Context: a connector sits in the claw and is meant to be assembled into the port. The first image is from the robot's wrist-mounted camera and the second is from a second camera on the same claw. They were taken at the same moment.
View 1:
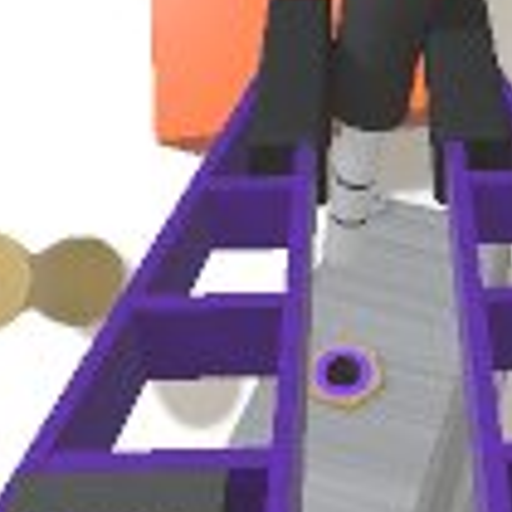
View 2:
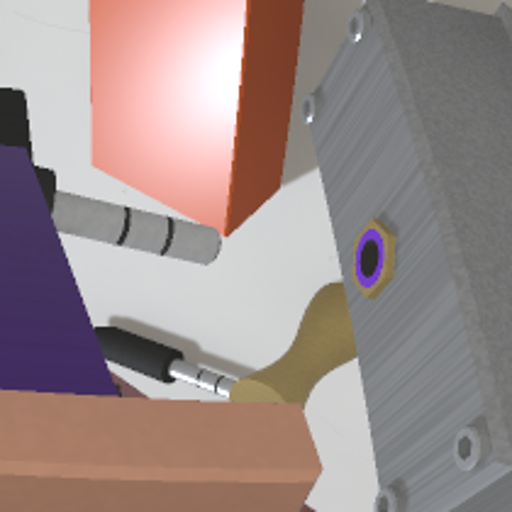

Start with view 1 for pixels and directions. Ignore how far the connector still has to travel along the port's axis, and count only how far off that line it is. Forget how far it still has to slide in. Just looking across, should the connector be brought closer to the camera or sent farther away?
farther away

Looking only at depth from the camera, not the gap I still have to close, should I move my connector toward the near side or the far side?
Toward the far side.

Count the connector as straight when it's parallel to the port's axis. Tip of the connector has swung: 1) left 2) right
1
